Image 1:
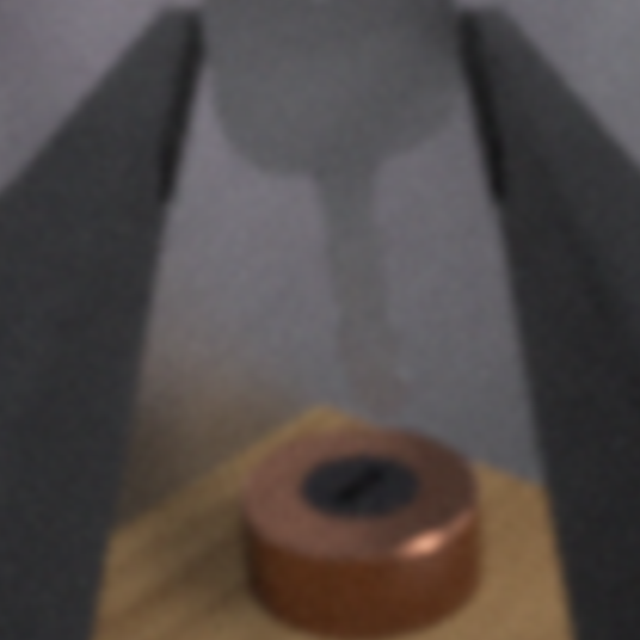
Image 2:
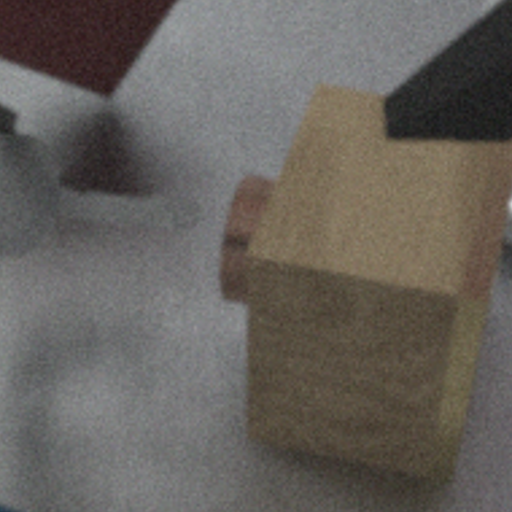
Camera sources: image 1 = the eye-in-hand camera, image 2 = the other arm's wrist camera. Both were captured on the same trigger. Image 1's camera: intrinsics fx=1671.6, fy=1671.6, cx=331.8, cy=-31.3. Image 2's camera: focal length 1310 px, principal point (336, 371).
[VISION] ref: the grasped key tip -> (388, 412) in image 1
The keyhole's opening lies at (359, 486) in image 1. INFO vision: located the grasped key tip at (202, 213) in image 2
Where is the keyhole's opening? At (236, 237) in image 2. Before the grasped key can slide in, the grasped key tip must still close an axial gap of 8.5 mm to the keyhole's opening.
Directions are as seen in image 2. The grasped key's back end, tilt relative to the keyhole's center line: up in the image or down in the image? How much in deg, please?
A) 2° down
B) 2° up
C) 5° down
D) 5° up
C
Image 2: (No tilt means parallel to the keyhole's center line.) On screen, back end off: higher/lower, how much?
Lower, 5°
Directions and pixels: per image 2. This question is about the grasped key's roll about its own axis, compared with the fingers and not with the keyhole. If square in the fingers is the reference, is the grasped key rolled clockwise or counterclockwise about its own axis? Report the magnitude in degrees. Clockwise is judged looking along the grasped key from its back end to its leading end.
Unclear from this view: somewhere between 14° clockwise and 20° counterclockwise. A closer look or another angle would help.
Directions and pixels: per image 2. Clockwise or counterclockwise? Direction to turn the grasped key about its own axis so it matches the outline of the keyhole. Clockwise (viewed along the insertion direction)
Counterclockwise
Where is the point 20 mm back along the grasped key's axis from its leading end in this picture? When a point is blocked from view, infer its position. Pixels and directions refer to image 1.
(364, 257)
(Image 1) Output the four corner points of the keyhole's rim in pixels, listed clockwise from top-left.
(326, 499), (374, 466), (392, 473), (344, 507)
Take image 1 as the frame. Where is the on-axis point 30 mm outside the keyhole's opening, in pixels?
(347, 240)
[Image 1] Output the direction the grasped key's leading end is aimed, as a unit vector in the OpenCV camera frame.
[0.14, 0.93, 0.34]
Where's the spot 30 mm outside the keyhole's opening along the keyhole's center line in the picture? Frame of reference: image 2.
(101, 211)
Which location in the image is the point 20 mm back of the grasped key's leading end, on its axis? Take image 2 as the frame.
(109, 204)
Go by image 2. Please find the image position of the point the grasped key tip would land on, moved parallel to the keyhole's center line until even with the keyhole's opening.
(240, 220)
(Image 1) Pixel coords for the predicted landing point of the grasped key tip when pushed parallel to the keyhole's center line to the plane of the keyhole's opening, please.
(391, 479)
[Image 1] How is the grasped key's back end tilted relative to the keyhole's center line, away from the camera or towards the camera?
Towards
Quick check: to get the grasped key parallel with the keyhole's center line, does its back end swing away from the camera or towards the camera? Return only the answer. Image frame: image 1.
Away
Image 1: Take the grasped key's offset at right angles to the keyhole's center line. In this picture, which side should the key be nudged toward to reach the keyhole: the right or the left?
It should be nudged toward the left.
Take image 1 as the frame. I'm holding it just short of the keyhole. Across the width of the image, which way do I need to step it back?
To the left.
